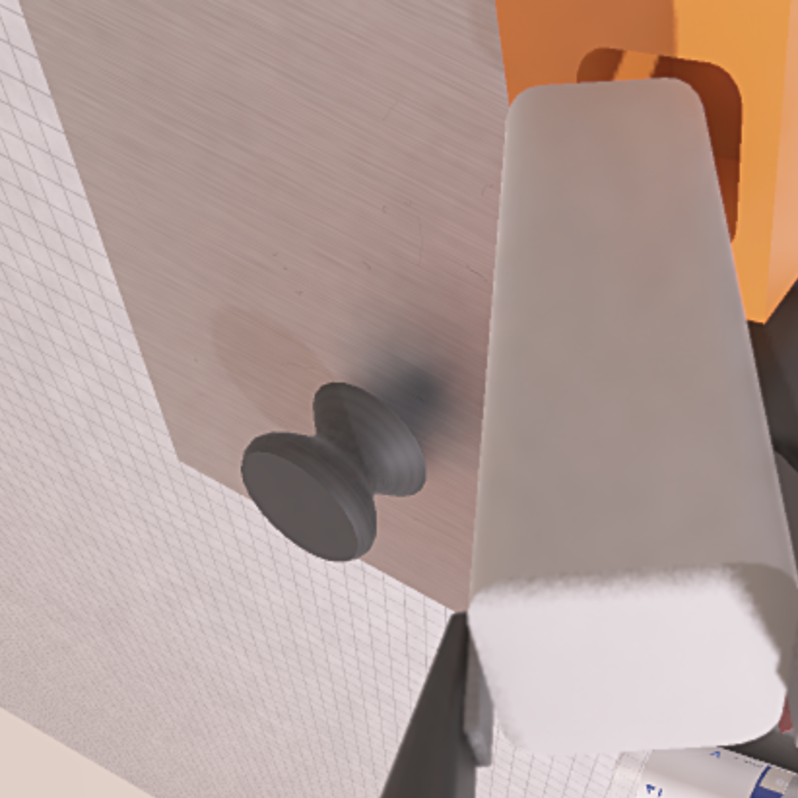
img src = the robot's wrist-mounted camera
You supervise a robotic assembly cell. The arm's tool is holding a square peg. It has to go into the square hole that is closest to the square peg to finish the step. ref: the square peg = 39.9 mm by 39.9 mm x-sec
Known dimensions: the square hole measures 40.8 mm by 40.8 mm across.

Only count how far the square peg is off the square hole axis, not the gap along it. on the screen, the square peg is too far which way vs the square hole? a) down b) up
b
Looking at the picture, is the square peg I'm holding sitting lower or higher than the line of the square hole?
higher
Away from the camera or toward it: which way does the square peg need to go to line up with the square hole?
away
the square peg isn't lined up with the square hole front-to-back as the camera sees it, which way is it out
forward, toward the camera
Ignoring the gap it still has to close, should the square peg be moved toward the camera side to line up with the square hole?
No
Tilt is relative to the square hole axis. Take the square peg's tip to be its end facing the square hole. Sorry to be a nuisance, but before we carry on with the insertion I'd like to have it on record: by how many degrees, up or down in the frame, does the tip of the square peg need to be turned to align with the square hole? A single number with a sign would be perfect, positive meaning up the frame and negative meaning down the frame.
-21°
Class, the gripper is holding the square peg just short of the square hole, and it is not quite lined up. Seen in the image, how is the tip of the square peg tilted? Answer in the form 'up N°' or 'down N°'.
up 21°
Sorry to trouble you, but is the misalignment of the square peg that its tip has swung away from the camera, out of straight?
Yes
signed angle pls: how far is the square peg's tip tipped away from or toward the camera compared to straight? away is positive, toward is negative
+21°
